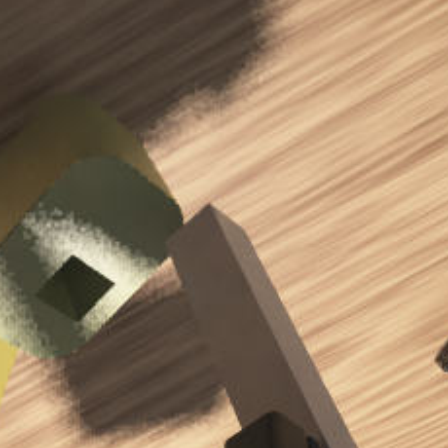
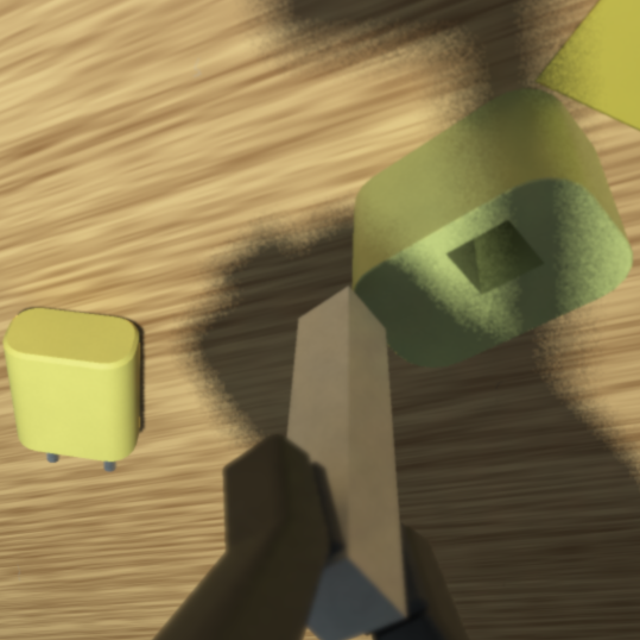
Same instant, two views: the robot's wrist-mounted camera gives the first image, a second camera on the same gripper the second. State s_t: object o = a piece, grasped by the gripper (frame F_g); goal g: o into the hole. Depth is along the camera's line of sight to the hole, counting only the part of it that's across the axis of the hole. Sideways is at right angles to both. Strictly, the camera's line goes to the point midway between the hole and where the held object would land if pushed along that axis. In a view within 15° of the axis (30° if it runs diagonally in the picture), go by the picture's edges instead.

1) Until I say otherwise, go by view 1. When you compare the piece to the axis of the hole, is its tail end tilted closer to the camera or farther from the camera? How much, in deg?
Farther, 11°

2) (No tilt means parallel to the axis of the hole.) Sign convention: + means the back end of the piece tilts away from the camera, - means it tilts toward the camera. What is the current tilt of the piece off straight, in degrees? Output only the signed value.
+11

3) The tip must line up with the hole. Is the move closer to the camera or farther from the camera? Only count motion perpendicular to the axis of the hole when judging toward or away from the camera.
Farther
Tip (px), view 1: (204,235)
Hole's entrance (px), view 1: (75,289)
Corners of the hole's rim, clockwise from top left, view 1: (72,253), (115,283), (77,323), (34,295)
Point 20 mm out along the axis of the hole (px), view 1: (92,343)
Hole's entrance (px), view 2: (494,258)
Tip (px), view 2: (341,323)
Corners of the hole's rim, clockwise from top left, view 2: (445,253), (508,219), (544,263), (481,295)
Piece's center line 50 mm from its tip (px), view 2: (339,479)
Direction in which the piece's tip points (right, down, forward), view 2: [0.23, -0.53, 0.82]
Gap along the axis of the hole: 8.1 mm
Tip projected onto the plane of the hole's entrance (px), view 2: (342,298)
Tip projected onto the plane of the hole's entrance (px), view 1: (193,217)

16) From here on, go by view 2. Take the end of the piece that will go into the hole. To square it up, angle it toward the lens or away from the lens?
Toward the lens
